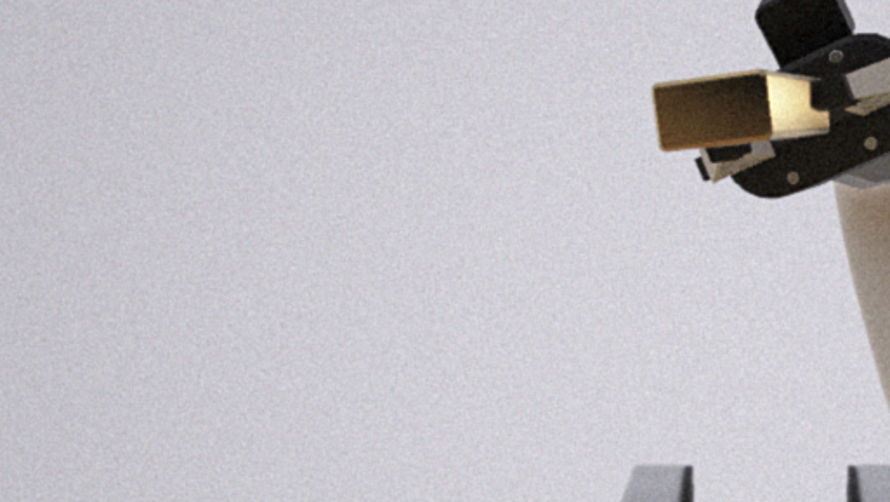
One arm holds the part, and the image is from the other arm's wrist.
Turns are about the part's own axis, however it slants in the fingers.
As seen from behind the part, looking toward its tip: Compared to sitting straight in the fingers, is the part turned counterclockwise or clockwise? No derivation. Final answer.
Counterclockwise
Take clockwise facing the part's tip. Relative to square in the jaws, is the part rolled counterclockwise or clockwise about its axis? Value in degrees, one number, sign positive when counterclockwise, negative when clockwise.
-16.9
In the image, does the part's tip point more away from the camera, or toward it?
Toward
